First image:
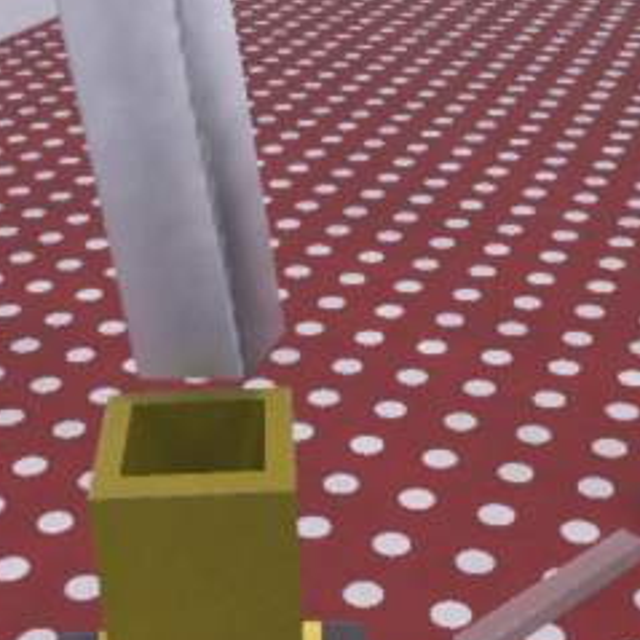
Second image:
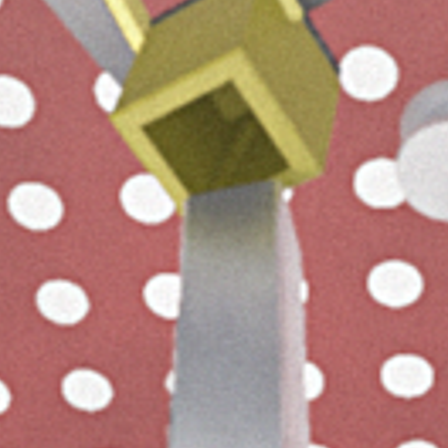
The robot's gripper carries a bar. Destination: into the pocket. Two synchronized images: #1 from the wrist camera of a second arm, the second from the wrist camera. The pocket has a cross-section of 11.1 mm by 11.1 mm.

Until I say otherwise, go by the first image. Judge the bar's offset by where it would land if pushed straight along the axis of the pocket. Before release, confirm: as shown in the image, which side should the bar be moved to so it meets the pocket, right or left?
Left
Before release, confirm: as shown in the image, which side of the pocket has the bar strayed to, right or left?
Right
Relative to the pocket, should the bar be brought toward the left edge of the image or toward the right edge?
It should be brought toward the left edge.
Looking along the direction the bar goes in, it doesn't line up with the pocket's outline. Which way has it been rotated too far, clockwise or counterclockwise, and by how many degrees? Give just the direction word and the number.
clockwise 19
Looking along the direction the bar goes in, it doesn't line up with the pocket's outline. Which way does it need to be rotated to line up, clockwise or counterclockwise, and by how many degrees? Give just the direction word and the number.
counterclockwise 19
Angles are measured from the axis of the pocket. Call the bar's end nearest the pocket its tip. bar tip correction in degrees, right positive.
-6
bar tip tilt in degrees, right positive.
6
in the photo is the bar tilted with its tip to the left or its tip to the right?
right
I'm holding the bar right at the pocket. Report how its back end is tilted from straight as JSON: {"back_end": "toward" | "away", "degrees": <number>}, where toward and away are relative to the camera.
{"back_end": "away", "degrees": 5}
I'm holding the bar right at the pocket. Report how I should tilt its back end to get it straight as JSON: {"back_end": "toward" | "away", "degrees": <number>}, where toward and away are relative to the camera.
{"back_end": "toward", "degrees": 5}
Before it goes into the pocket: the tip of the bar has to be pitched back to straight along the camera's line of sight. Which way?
Away from the lens
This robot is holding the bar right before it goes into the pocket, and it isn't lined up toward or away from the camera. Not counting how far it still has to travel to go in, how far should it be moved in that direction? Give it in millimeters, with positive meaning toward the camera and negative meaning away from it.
+8 mm
